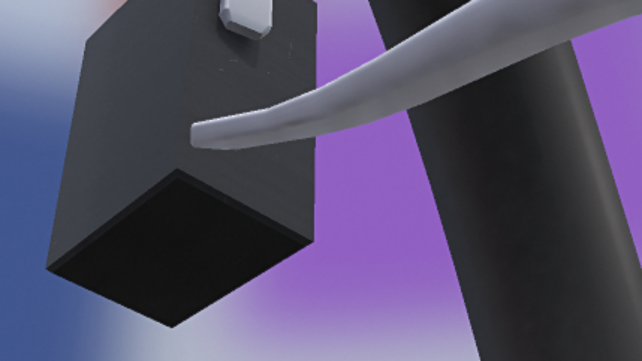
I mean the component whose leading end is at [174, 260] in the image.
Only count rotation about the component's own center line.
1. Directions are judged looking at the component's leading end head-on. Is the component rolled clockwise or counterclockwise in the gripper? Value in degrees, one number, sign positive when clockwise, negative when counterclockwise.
11

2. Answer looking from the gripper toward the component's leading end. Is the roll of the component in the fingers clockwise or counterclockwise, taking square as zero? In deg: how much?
11 deg counterclockwise
